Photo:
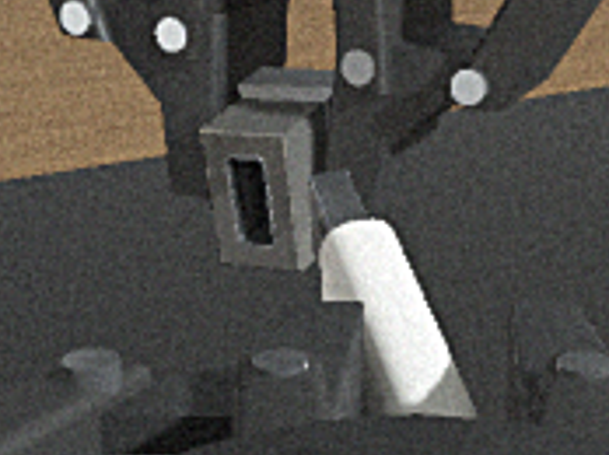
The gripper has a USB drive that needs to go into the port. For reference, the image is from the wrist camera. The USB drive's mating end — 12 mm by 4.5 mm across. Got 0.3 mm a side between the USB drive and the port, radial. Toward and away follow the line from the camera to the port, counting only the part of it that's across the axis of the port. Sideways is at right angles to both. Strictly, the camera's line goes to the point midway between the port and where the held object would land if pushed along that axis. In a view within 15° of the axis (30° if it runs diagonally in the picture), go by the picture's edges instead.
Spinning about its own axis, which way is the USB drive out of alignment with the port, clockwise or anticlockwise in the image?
It's out clockwise.
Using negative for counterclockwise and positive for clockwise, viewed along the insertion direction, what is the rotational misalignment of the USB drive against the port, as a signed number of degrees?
+6°
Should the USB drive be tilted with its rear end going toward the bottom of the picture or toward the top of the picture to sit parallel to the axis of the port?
up
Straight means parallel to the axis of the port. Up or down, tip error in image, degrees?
Up 37°
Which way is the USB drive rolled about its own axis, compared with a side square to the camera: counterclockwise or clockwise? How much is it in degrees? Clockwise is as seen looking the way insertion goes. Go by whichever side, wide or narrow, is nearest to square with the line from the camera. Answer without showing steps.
15° clockwise
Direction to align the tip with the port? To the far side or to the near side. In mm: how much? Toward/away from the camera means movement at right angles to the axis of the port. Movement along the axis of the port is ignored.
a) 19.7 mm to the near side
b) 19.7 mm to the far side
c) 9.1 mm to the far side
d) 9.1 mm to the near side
b
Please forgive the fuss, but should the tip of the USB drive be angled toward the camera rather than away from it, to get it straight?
Yes
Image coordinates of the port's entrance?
(250, 202)
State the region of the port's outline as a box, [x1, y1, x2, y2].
[227, 157, 273, 246]
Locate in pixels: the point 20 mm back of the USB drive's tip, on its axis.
(377, 328)
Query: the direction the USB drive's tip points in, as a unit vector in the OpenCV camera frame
[-0.31, -0.64, 0.70]
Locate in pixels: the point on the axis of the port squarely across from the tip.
(190, 257)
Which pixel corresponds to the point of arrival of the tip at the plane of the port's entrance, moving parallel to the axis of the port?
(380, 157)
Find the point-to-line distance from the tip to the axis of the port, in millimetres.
21.1
